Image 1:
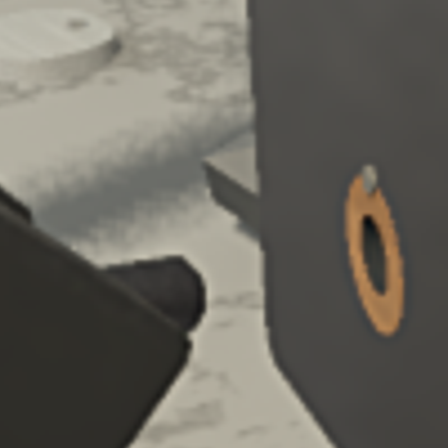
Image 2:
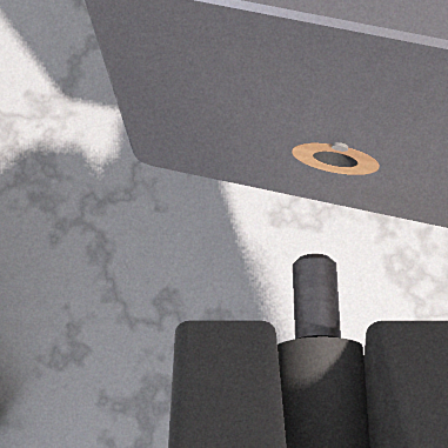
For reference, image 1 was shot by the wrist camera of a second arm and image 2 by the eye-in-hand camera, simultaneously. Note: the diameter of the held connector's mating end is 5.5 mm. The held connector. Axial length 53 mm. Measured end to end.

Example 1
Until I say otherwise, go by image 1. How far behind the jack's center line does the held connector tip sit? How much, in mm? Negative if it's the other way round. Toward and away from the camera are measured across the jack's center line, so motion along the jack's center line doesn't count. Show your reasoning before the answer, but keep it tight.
Image 1: tip at x=193, y=292, jack at x=374, y=255
Image 2: tip at x=314, y=258, jack at x=335, y=159
Let g be the gap along the axis, d the offset away from image 1's camera, and s the offset downward in image 1
s ≈ 0.3 mm
In image 1 it looks 12.7 mm out along the axis: 0.96 g + 0.3 d = 12.7
In image 2 it looks -0.4 mm across the axis (right is positive): -0.92 d + 0.4 s = -0.4
Solving: g = 13.1 mm, d = 0.6 mm
Answer: 0.6

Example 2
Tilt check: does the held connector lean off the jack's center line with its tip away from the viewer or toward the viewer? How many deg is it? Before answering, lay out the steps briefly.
If it were straight, the held connector would be seen about 77° from end-on
It's seen about 63° from end-on
Its back end leans 77 - 63 = 14° toward the viewer, so its tip points away from the viewer
Answer: away, 14°

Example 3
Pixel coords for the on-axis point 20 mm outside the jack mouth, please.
x=94, y=305

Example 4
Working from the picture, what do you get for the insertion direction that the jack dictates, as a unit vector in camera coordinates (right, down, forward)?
[0.92, -0.19, 0.34]

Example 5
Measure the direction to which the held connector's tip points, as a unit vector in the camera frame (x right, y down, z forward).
[0.81, -0.17, 0.56]

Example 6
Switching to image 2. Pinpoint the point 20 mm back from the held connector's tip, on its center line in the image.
x=322, y=426

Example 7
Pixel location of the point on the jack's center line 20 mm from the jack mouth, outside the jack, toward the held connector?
x=306, y=313

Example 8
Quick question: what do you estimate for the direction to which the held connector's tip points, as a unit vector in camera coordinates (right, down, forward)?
[0.00, -0.89, 0.45]

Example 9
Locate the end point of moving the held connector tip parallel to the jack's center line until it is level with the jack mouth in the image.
x=332, y=159

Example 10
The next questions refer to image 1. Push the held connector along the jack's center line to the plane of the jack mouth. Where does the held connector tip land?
x=373, y=259
